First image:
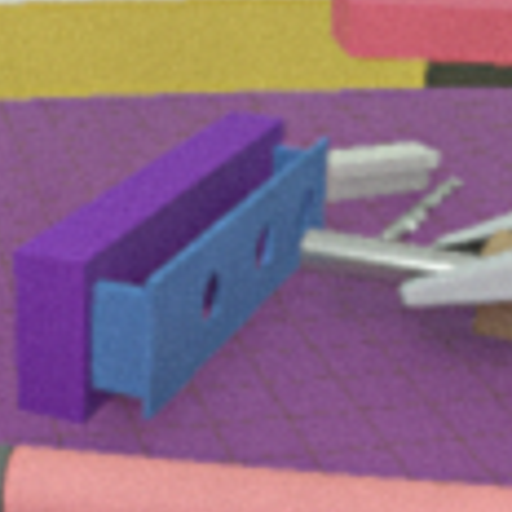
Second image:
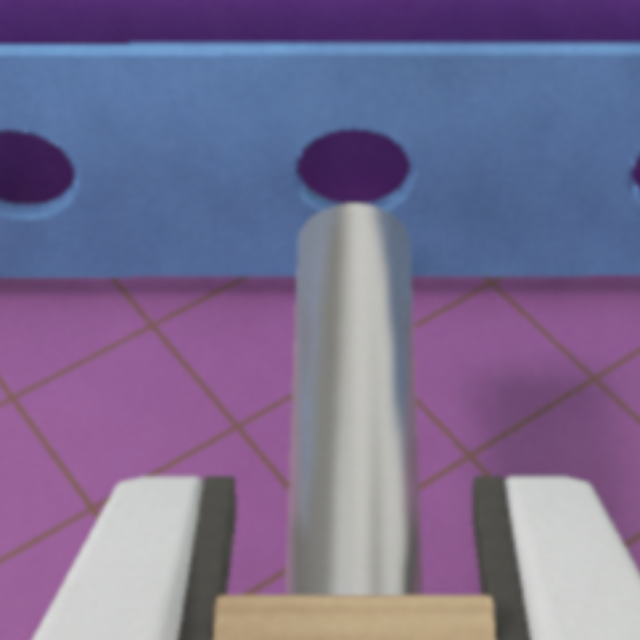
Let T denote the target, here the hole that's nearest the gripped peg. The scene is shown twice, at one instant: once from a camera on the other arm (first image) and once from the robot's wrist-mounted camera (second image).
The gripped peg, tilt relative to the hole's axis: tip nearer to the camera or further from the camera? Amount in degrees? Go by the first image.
Further, 1°
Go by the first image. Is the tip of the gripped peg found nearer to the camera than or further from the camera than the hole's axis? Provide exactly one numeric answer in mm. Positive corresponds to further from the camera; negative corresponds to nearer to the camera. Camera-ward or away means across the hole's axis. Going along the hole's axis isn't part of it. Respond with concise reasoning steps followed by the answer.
The first image: tip at (307, 251), hole at (263, 249)
The second image: tip at (353, 244), hole at (353, 175)
Let g be the gap along the axis, d the offset away from the first image's camera, and s the offset downward in the first image
s ≈ -1.4 mm
In the first image it looks 9.9 mm out along the axis: 0.95 g + 0.3 d = 9.9
In the second image it looks 0.0 mm across the axis (right is positive): 0.93 d - 0.37 s = 0.0
Solving: g = 10.6 mm, d = -0.6 mm
=> -0.6
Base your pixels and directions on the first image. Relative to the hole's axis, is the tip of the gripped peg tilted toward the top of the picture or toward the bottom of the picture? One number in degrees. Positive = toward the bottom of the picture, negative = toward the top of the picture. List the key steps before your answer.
Tip at (307, 251)
20 mm back along its center line: (392, 264)
If it were straight, that would be at (392, 265)
The difference has a component of 1.0 px toward the top of the picture
At about 4.47 px/mm, that's 1.0 / 4.47 = 0.2 mm
Its back end leans asin(0.2 / 20) = 1° that way, so its tip points toward the bottom of the picture
=> 1
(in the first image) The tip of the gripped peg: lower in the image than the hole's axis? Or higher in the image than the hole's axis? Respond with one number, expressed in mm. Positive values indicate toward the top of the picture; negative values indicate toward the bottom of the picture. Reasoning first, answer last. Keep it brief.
Tip at (307, 251), hole at (263, 249)
Gap along the axis ≈ 10.5 mm
Pushed straight in, it lands at (263, 243)
Its miss has a component of 6.0 px toward the top of the picture
Scale that way ≈ 4.35 px/mm
Offset = 6.0 / 4.35 = 1.4 mm
=> 1.4
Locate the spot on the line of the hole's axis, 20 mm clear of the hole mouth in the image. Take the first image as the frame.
(346, 264)
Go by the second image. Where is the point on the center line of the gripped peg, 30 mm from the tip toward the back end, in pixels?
(354, 529)
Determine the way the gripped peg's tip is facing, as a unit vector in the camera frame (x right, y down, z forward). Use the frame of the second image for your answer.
[0.00, -0.68, 0.73]
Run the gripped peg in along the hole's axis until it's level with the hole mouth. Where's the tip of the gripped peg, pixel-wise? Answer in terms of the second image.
(353, 163)
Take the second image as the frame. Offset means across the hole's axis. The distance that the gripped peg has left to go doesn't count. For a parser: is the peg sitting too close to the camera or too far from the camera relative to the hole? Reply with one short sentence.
It is too close to the camera.
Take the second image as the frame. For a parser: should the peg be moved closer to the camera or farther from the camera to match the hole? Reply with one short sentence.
It should be moved farther from the camera.
